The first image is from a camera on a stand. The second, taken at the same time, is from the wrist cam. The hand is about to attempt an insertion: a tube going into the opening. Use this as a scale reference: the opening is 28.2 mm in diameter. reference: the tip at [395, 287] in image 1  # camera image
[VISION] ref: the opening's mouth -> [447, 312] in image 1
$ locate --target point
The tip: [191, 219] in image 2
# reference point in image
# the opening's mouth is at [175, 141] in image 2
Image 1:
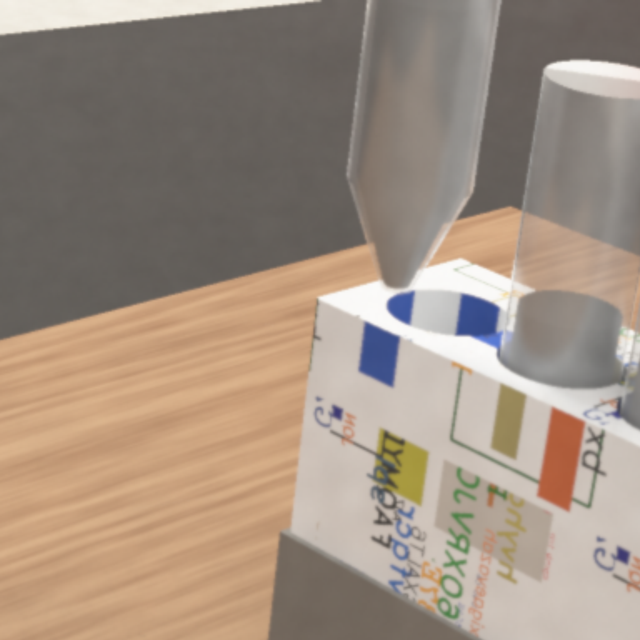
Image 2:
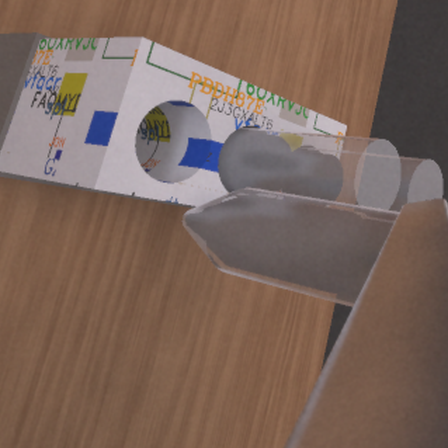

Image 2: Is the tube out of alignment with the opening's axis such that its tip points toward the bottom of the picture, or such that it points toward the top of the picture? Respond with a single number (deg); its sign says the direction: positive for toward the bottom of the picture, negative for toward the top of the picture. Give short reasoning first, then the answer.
Tip at [191, 219]
50 mm back along its center line: [308, 244]
If it were straight, that would be at [307, 242]
The difference has a component of 1.5 px toward the bottom of the picture
At about 3.59 px/mm, that's 1.5 / 3.59 = 0.4 mm
Its back end leans asin(0.4 / 50) = 0° that way
So: 0

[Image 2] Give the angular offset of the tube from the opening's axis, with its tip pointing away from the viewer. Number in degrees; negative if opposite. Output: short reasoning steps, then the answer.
If it were straight, the tube would be seen about 39° from end-on
It's seen about 39° from end-on
Its back end leans 39 - 39 = 0°
So: 0

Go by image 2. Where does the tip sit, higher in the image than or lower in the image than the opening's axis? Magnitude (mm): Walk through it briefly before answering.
Tip at [191, 219], opening at [175, 141]
Gap along the axis ≈ 12.2 mm
Pushed straight in, it lands at [167, 214]
Its miss has a component of 73.5 px toward the bottom of the picture
Scale that way ≈ 3.02 px/mm
Offset = 73.5 / 3.02 = 24.3 mm
So: Lower, 24.3 mm
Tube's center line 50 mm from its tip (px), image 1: [426, 58]
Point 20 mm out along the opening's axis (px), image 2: [216, 146]
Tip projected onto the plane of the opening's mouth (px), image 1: [389, 340]
